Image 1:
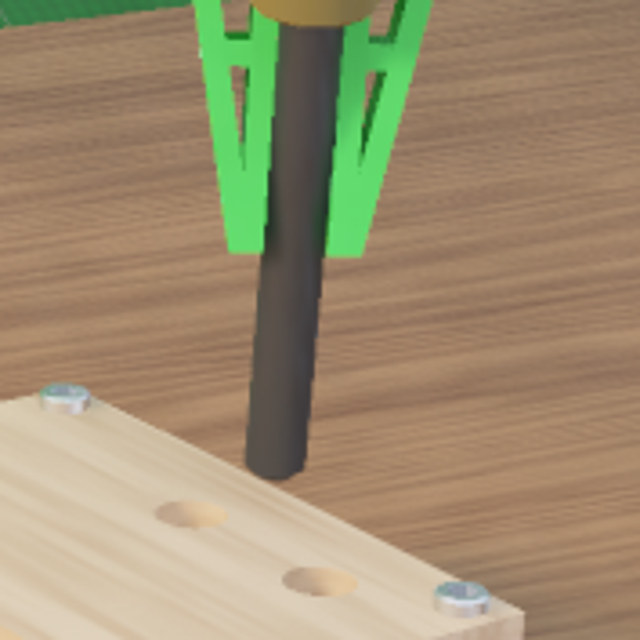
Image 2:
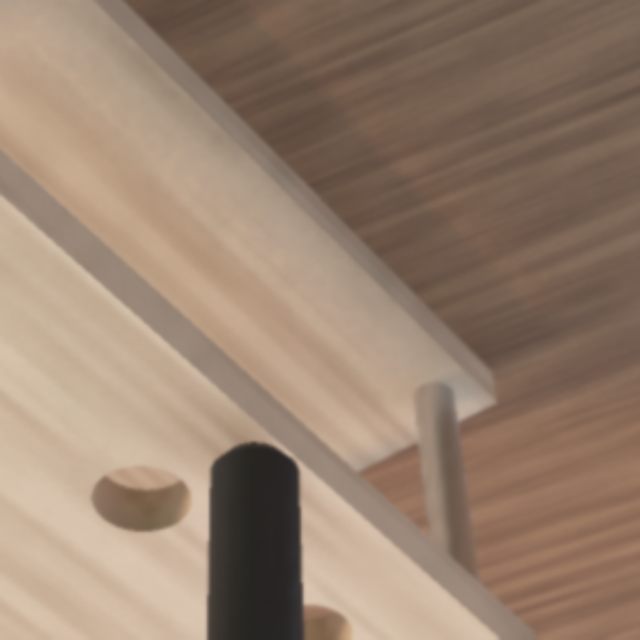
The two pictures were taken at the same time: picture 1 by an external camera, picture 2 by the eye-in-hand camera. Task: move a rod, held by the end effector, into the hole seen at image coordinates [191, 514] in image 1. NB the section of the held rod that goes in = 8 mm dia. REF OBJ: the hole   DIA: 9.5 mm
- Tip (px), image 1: [274, 471]
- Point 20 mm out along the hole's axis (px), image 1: [200, 365]
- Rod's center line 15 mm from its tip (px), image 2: [255, 627]
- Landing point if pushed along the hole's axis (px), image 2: [254, 433]
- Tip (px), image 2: [254, 458]
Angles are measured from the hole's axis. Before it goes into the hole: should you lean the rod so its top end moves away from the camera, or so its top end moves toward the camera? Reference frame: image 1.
away
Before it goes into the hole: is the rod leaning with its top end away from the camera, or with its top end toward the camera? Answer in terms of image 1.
toward
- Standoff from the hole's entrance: 3 mm
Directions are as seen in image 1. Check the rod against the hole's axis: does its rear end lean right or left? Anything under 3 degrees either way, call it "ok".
ok
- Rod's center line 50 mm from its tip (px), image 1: [304, 109]
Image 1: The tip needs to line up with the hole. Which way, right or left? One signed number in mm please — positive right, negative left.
-10
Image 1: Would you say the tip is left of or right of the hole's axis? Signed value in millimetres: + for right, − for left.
+10
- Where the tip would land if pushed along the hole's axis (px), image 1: [272, 491]
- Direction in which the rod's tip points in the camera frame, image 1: [0.02, 0.82, 0.57]
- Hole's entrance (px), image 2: [141, 499]
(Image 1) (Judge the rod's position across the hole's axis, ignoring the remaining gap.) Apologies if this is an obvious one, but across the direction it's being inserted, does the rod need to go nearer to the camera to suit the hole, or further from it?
nearer
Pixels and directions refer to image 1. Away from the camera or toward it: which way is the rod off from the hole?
away
